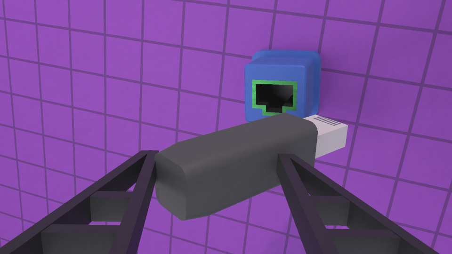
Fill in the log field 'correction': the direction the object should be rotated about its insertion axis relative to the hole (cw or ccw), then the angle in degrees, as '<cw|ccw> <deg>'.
ccw 4.3
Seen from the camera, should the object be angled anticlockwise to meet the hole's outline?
Yes
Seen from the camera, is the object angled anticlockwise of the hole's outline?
No
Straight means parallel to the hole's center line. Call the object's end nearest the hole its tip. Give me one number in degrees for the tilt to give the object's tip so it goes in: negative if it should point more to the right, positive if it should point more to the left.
+30.2°
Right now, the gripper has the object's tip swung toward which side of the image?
Right
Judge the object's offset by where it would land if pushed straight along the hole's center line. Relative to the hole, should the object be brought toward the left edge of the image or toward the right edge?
It should be brought toward the left edge.
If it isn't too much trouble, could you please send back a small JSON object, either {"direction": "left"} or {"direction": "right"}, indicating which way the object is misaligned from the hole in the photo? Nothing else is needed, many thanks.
{"direction": "right"}
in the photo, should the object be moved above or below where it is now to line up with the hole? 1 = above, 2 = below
1
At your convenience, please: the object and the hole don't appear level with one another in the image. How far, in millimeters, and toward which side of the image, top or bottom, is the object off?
Toward the bottom, 8.2 mm
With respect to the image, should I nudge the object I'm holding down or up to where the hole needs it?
up
